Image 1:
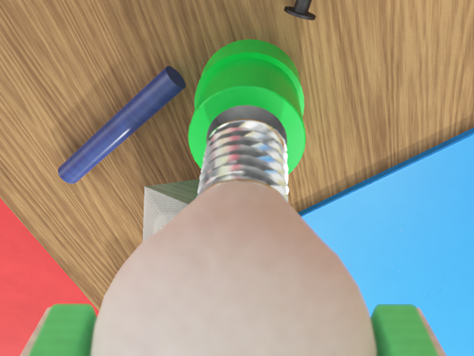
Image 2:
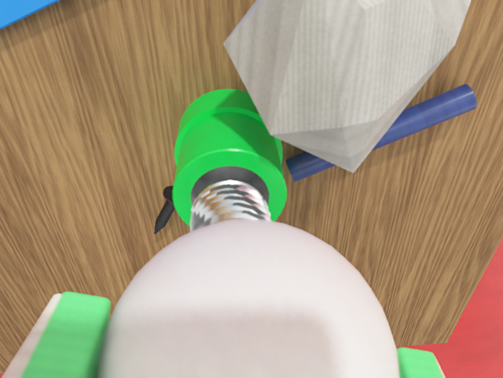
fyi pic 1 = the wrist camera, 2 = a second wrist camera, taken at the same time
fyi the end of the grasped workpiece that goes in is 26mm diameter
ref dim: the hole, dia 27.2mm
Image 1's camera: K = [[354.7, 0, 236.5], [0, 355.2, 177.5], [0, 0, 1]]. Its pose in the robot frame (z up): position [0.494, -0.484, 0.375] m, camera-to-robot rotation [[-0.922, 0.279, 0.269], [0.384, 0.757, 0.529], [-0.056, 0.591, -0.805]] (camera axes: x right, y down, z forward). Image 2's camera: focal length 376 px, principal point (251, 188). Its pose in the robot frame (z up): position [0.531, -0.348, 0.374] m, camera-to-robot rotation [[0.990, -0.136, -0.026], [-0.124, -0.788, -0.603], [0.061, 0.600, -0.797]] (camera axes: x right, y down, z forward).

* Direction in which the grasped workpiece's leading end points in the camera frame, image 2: [-0.12, -0.44, 0.89]
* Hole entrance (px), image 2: (230, 198)
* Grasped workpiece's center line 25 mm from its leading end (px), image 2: (235, 257)
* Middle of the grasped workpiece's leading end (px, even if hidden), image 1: (245, 148)
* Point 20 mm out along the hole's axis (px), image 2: (231, 239)

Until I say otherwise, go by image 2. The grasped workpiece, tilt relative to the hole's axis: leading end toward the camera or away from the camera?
Away
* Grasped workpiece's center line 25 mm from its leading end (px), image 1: (242, 210)

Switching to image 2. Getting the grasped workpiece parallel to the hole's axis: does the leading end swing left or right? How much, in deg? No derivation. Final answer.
3.0° right
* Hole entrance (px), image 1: (246, 142)

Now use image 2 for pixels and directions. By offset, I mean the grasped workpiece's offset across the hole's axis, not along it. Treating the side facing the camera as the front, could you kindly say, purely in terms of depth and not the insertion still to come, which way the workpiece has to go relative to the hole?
Toward the front

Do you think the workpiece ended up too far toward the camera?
No
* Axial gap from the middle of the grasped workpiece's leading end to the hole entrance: 5.9 mm
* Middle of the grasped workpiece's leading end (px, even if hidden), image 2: (229, 212)
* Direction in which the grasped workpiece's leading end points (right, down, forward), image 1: [0.06, -0.73, 0.68]
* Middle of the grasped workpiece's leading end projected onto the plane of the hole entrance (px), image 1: (246, 139)
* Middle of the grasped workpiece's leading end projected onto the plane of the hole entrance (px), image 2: (229, 201)
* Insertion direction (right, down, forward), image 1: [0.06, -0.59, 0.80]
